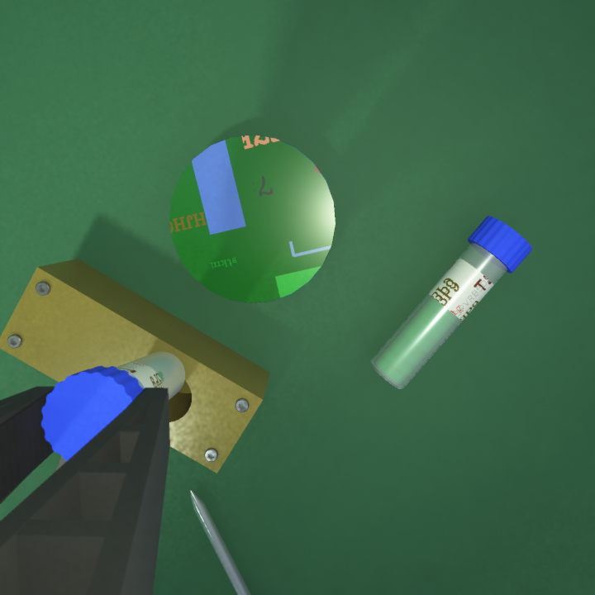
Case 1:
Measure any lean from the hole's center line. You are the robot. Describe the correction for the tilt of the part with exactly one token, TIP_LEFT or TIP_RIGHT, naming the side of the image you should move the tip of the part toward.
TIP_RIGHT

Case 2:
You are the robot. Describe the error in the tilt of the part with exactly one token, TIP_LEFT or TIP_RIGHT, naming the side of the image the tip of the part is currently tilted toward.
TIP_LEFT

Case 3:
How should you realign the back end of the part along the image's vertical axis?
Tilt it down

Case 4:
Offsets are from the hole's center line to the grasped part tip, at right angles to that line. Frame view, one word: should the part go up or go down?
down

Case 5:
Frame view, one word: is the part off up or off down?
up
